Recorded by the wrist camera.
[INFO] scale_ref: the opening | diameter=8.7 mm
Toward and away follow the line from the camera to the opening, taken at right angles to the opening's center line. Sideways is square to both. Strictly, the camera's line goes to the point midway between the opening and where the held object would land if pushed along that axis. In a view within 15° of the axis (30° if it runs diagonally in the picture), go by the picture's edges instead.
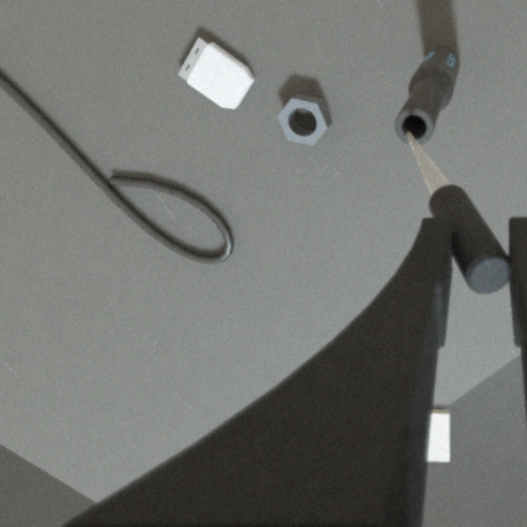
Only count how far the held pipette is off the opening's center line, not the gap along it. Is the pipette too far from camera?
Yes

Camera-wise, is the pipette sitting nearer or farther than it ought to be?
farther

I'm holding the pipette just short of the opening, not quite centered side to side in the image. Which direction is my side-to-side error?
Leftward.

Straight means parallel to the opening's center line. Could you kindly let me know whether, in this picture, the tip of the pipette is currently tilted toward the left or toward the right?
The tip is tilted toward the left.

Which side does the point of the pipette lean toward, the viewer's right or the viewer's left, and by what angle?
The viewer's left, 18°

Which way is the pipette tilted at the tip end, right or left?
Left
